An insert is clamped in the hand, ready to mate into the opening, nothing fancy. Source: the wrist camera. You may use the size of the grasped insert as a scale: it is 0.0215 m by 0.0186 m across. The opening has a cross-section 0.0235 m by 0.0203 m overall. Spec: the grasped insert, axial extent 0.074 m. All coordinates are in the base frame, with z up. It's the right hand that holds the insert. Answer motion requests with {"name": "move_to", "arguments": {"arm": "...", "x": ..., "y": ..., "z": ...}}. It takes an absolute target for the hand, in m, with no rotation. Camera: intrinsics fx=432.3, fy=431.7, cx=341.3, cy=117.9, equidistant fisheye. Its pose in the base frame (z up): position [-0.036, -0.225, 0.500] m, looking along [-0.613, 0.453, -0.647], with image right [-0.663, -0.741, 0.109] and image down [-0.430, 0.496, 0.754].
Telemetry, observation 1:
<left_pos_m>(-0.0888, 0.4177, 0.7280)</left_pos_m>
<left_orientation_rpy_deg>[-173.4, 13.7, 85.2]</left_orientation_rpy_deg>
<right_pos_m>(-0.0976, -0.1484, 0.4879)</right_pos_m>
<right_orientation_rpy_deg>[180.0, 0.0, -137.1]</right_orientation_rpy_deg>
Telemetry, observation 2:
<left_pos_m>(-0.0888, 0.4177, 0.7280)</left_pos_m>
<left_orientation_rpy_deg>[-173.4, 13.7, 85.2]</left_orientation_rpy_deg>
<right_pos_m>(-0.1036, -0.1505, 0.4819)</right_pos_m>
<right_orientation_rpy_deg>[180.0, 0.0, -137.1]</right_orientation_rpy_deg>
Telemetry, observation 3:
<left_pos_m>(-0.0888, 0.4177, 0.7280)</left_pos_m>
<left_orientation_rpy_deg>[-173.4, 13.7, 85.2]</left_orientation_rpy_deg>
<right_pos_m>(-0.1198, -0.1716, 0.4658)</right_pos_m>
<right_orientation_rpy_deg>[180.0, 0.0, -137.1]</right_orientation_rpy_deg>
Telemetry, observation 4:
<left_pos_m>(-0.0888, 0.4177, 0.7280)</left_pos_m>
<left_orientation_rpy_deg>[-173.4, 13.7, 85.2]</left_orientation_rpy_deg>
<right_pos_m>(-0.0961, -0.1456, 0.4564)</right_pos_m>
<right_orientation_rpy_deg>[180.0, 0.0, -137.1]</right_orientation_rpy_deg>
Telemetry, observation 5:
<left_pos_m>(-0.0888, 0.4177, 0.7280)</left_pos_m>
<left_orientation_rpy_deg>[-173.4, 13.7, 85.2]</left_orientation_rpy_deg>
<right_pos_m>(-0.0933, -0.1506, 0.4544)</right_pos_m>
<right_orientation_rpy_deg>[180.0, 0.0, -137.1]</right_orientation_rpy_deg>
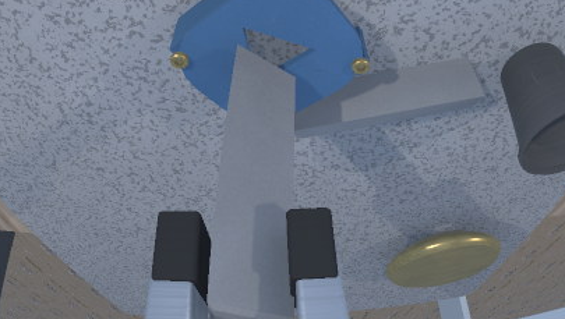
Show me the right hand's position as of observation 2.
(-0.1036, -0.1505, 0.4819)
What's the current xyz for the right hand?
(-0.0933, -0.1506, 0.4544)
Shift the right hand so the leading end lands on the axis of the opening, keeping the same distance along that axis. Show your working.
Now at (-0.0933, -0.1506, 0.4544)
Move by (-0.0012, -0.0062, 0.0000)
x: -0.0933 - 0.0012 = -0.0945
y: -0.1506 - 0.0062 = -0.1568
z: 0.4544 + 0.0000 = 0.4544
=> {"name": "move_to", "arguments": {"arm": "right", "x": -0.0945, "y": -0.1568, "z": 0.4544}}
